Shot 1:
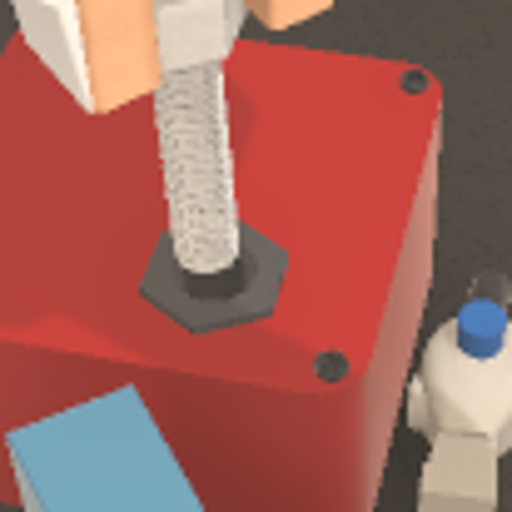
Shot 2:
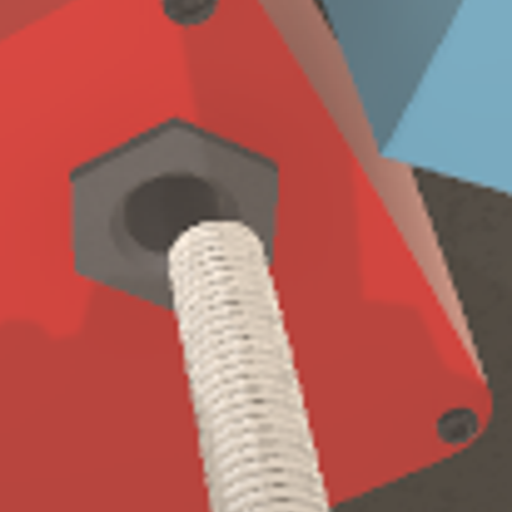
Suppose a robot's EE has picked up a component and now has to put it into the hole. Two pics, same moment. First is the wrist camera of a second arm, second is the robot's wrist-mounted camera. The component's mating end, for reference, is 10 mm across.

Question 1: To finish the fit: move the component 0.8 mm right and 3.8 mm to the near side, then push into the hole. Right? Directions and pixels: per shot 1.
Not yet. That move goes the wrong way. Shift the component 0.8 mm right and 3.8 mm to the far side. Then push it straight in.
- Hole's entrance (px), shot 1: (214, 270)
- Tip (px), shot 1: (207, 251)
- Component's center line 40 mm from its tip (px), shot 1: (184, 54)
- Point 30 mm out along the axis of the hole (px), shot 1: (203, 130)
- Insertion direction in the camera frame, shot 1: [-0.05, 0.67, 0.74]
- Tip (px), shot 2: (215, 256)
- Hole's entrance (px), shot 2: (175, 223)
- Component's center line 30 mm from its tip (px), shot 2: (264, 481)
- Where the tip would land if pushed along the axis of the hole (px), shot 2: (205, 204)
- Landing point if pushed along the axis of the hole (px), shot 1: (210, 288)
